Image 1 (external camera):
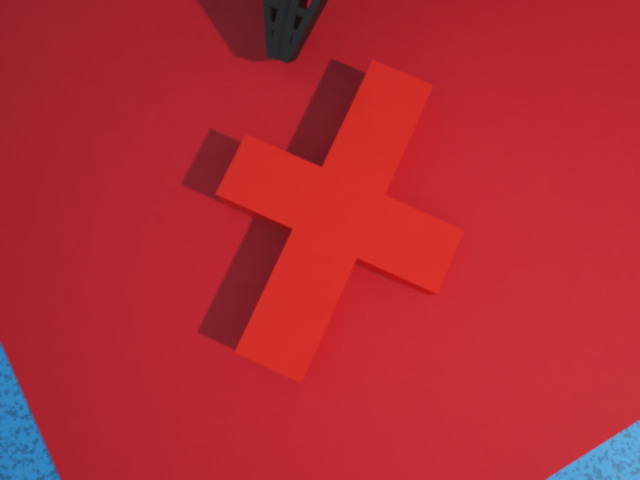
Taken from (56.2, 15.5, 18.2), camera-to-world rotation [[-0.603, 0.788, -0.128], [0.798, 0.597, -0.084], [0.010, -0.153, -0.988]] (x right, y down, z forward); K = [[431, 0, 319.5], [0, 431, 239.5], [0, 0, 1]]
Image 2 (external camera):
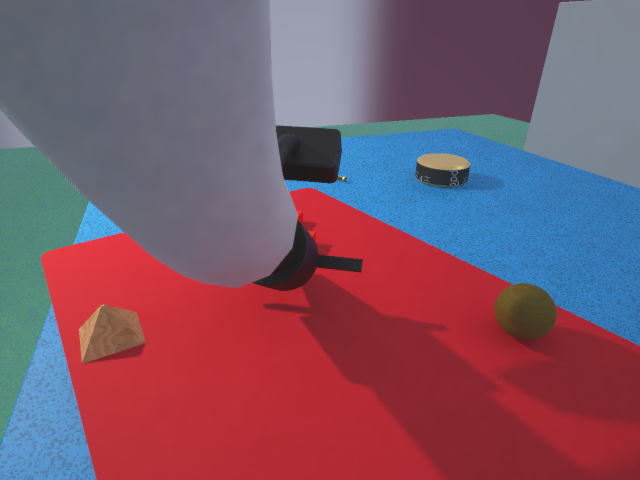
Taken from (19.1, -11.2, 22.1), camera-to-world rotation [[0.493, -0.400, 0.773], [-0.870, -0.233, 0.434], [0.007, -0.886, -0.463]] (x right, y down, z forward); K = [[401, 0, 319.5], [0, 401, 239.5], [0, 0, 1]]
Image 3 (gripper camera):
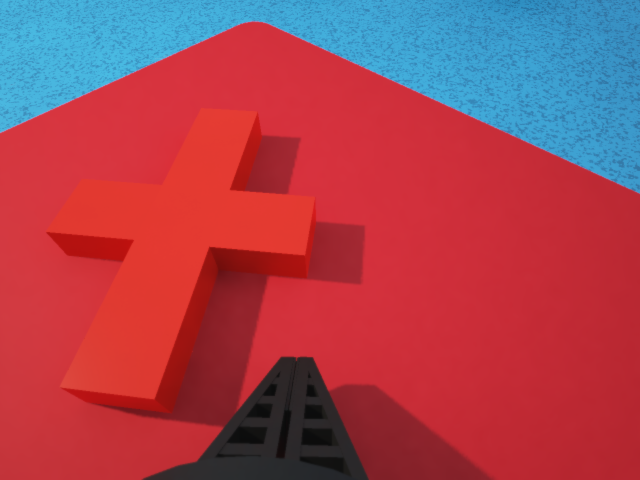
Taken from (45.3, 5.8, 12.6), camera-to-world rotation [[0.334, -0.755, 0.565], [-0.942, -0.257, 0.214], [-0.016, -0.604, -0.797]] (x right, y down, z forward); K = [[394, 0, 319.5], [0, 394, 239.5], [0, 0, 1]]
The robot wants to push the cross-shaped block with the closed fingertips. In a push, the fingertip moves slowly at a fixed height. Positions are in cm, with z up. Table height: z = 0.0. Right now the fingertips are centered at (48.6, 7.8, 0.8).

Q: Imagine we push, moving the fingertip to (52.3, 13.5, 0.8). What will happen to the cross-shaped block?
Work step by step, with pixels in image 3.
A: The push goes from (297, 379) to (195, 236).
In image 3, it goes mostly up.
The center of mass is at (189, 226).
The push's line passes through the center of mass.
Pushing up, through the center of mass, slides it with almost no turn.
Answer: It slides along with almost no turn.
